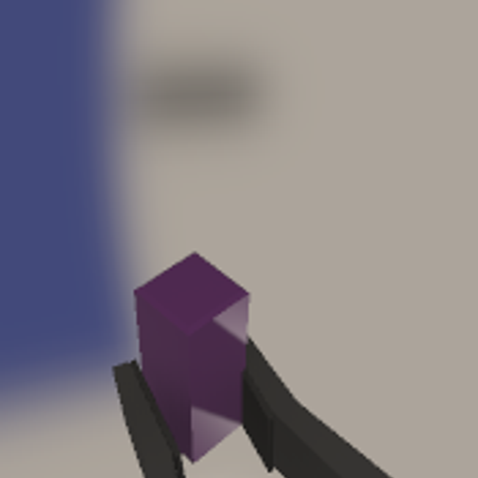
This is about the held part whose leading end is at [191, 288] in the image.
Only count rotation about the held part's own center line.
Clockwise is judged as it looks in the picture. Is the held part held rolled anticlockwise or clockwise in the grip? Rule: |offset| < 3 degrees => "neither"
Anticlockwise
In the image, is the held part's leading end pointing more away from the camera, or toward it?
Toward
